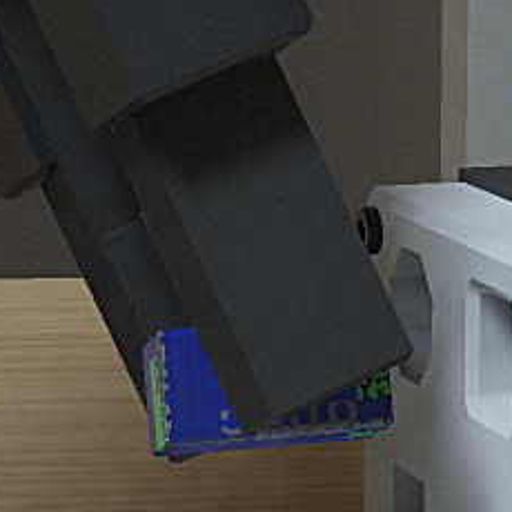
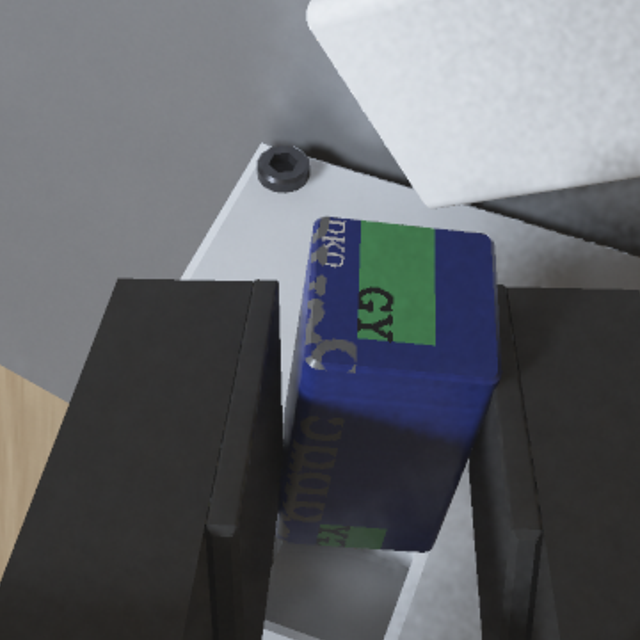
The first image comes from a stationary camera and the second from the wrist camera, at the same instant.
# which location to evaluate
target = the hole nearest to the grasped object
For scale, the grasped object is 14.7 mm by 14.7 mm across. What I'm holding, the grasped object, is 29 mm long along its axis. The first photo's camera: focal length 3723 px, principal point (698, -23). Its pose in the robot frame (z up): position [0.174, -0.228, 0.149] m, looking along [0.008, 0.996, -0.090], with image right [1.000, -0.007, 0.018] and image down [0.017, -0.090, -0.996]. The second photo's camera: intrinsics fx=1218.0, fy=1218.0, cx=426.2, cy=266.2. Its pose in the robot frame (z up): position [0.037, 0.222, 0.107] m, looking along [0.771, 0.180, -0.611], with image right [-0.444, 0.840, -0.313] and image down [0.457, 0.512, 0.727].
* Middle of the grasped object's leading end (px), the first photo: (377, 376)
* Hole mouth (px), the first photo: (489, 357)
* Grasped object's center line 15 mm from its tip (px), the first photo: (262, 385)
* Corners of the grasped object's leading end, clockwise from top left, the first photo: (359, 328), (383, 311), (395, 425), (370, 439)
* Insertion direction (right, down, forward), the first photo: [0.92, -0.02, 0.40]
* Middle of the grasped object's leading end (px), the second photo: (356, 477)
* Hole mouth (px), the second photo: (330, 558)
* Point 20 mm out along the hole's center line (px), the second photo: (335, 461)
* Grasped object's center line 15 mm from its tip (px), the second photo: (379, 392)
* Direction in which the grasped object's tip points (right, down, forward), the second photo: [-0.17, 0.62, 0.77]
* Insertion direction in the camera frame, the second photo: [-0.08, 0.62, 0.78]
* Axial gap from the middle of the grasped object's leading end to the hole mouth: 15 mm
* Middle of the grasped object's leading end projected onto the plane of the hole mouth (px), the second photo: (351, 547)
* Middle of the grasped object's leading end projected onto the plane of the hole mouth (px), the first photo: (485, 369)
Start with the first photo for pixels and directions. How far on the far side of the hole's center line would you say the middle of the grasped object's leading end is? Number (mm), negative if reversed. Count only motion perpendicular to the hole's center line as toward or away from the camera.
2
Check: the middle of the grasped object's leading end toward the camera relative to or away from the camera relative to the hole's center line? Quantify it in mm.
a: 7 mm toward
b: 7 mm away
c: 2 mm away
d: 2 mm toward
c
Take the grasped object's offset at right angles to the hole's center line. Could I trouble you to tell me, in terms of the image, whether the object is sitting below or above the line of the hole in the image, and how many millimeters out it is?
Below, 1 mm
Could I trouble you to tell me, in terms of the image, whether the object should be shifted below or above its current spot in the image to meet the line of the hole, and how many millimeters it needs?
Above, 1 mm
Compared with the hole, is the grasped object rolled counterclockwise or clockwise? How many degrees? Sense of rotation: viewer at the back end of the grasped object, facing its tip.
Counterclockwise, 19°
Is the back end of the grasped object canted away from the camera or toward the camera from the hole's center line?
Away
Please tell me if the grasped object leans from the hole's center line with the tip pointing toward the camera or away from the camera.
Toward
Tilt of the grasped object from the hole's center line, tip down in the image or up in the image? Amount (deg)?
Up, 1°
